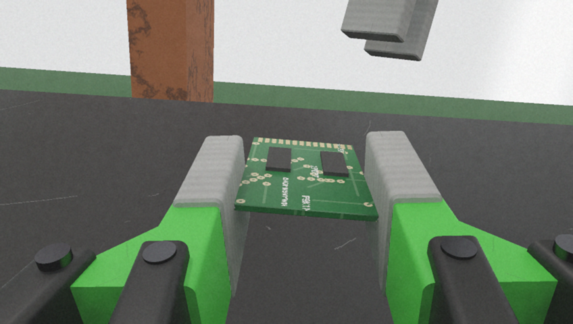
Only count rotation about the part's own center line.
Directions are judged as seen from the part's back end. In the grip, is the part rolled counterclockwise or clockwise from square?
clockwise
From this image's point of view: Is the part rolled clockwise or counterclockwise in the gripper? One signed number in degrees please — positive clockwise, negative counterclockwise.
+7
